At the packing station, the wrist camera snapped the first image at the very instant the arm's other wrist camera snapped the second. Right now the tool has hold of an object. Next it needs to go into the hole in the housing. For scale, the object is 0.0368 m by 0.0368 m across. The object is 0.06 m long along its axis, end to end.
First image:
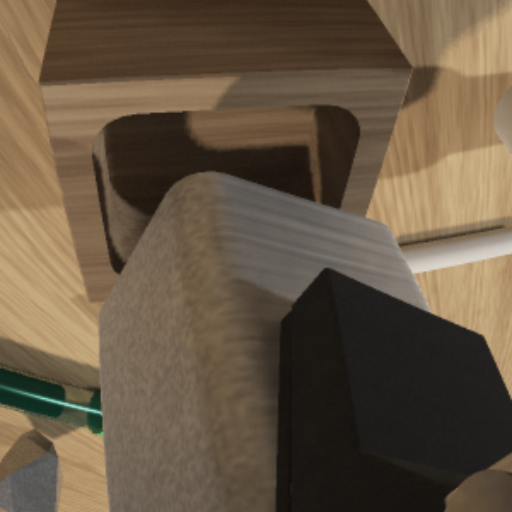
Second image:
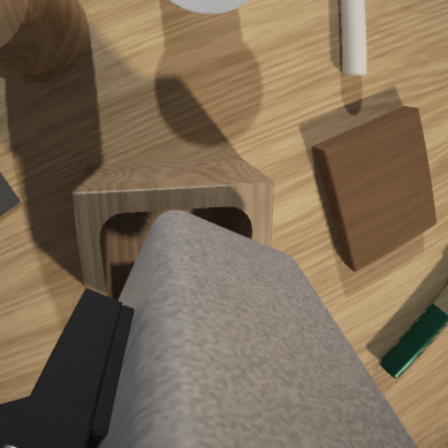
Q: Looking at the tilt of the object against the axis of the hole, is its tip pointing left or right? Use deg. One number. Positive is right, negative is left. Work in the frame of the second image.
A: 5

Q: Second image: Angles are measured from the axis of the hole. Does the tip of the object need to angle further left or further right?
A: Further left

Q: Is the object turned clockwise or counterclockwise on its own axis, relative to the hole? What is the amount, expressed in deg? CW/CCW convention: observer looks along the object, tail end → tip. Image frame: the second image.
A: clockwise, 26 deg

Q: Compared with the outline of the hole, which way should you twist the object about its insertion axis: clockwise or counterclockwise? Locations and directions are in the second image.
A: Twist it counterclockwise.
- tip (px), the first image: (243, 284)
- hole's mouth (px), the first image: (226, 206)
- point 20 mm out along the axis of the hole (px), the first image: (248, 314)
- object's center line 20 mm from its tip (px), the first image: (272, 400)
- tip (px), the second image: (203, 298)
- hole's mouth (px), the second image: (179, 279)
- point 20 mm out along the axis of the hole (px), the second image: (190, 322)
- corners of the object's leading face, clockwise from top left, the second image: (162, 201), (306, 261), (236, 370), (105, 328)
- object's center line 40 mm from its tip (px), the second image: (225, 431)
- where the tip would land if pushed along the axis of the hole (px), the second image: (195, 274)
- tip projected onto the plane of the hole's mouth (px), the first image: (231, 223)

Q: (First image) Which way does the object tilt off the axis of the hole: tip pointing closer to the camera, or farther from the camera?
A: farther

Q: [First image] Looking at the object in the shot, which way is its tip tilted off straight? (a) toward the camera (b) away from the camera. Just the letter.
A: b
